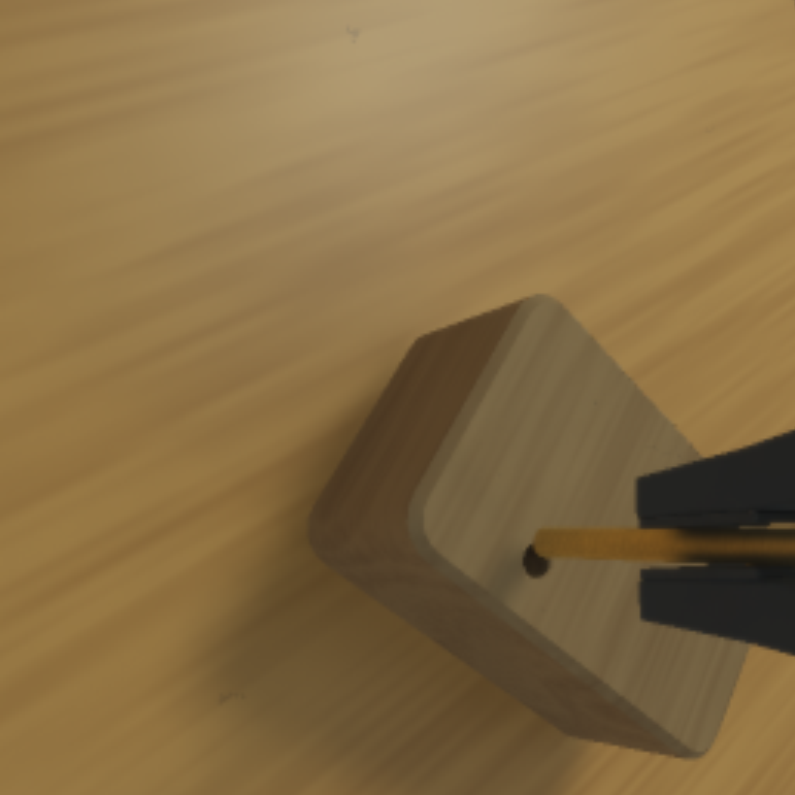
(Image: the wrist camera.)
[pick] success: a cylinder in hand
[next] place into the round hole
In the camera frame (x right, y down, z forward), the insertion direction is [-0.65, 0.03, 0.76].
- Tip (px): x=545, y=542
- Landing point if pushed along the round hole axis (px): x=527, y=543

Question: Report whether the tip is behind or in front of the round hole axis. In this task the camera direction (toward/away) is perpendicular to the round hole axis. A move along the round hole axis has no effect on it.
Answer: In front

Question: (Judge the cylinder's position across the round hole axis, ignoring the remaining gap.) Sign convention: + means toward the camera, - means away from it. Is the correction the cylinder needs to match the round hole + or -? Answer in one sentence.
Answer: The correction is -.
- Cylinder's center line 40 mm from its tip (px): x=754, y=546
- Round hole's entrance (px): x=537, y=560
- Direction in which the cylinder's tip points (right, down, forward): [-0.63, -0.01, 0.77]

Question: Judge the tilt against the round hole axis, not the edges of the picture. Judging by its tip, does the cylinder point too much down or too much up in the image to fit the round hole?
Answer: up
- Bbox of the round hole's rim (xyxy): [524, 543, 551, 578]
